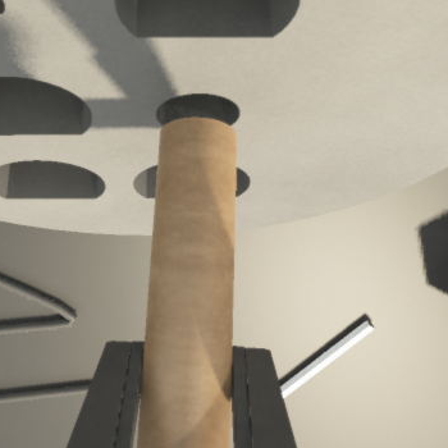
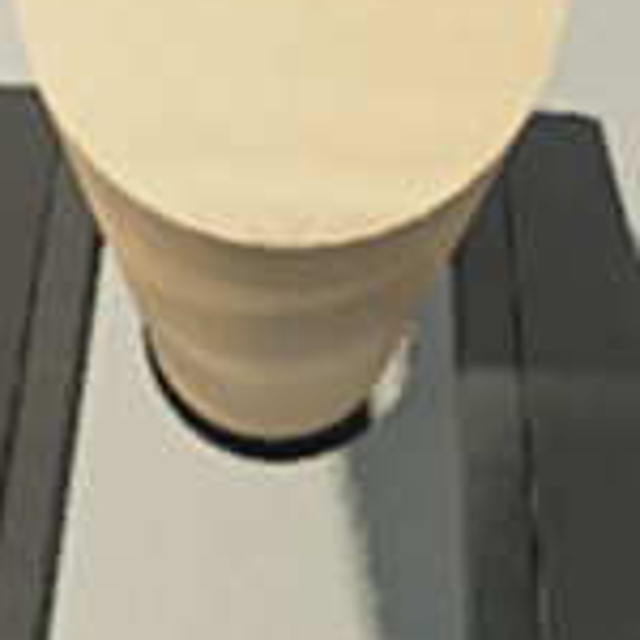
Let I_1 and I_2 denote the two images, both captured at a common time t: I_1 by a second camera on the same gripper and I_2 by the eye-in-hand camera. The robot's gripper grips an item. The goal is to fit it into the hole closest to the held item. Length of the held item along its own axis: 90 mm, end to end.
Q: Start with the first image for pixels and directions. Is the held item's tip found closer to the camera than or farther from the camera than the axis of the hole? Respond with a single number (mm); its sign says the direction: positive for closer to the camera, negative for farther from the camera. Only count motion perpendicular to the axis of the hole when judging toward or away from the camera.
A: -0.5

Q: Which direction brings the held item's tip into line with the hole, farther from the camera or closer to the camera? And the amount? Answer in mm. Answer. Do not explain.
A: Closer, 0.5 mm

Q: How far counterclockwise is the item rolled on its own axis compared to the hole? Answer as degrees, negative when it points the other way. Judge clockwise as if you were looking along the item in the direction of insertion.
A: +1.2

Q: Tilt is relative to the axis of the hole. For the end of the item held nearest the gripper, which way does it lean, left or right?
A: left

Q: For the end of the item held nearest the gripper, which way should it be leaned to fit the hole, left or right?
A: right
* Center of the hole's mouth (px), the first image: (198, 114)
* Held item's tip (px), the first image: (198, 135)
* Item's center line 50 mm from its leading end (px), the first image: (184, 420)
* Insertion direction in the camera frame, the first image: [-0.02, -0.90, 0.43]
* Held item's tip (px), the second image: (275, 298)
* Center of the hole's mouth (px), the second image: (279, 314)
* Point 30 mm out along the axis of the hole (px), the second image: (240, 255)
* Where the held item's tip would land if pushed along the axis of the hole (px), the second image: (279, 305)
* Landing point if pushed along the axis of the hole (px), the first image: (197, 116)

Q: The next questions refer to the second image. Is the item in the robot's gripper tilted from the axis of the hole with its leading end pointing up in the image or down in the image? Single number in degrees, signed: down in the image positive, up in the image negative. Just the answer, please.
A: 0.0
